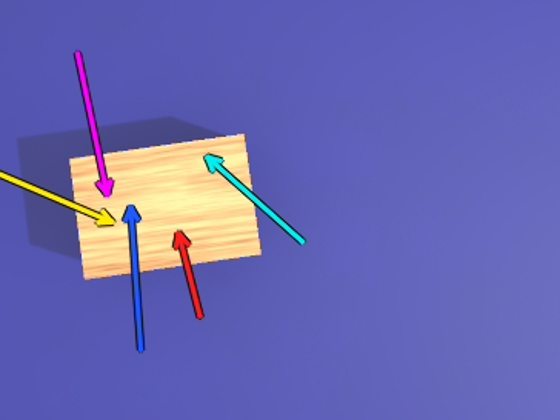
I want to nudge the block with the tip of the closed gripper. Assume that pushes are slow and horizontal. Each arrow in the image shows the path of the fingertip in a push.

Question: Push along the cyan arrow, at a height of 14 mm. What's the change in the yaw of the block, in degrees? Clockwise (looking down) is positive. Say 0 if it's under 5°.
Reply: -22
